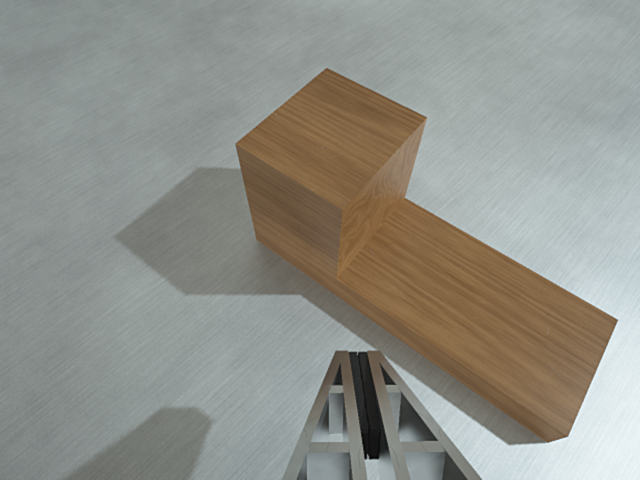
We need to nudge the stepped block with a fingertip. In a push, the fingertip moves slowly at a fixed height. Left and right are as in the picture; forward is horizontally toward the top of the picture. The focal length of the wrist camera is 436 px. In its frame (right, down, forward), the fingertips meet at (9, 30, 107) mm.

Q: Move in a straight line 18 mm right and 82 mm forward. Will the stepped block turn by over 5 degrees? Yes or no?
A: No

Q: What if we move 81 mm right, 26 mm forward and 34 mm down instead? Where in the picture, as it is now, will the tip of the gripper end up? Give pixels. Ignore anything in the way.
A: (580, 317)

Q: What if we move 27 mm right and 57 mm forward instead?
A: (434, 182)

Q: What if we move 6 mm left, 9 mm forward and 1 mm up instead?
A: (333, 326)

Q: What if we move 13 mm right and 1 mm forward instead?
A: (410, 360)

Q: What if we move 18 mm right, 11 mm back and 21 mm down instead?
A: (420, 426)
